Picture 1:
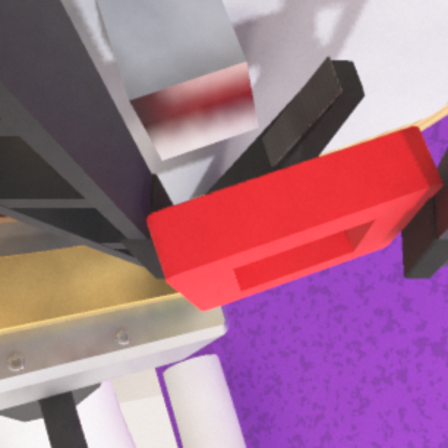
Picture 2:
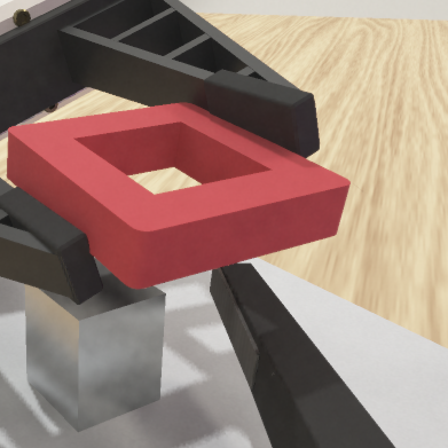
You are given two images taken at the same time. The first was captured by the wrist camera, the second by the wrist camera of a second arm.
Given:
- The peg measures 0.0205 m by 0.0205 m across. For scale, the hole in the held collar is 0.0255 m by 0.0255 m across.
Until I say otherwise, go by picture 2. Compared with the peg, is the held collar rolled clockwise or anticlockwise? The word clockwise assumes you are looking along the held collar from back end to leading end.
clockwise

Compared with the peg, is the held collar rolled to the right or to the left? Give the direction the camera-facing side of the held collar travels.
left

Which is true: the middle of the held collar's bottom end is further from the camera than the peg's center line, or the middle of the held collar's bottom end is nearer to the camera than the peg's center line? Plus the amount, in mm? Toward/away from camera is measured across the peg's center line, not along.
nearer, 2.3 mm

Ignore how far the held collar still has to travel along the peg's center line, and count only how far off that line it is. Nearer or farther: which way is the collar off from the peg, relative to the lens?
Nearer

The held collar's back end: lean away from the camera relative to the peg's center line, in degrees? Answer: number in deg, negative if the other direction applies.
-6

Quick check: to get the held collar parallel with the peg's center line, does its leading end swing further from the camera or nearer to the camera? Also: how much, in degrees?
nearer, 6°

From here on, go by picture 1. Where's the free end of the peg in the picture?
(200, 115)

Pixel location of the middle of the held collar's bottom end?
(283, 210)

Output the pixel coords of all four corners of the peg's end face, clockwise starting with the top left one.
(128, 100), (246, 61), (258, 127), (162, 160)

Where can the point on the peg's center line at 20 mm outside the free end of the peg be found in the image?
(234, 209)

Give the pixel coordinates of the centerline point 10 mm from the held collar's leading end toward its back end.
(301, 258)

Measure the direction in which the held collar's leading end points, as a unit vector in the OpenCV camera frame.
[-0.34, -0.93, 0.15]

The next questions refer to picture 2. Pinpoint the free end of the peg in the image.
(93, 285)

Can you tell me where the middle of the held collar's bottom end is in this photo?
(162, 203)

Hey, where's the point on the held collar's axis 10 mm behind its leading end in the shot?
(169, 154)

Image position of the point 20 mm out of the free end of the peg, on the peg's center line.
(95, 192)

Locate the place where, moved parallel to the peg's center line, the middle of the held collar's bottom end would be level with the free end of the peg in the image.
(157, 293)

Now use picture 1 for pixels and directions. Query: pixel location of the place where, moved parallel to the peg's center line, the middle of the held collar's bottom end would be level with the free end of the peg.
(251, 128)

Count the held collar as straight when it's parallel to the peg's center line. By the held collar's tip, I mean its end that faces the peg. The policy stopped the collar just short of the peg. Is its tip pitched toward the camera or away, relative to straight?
Its tip is pitched toward the camera.
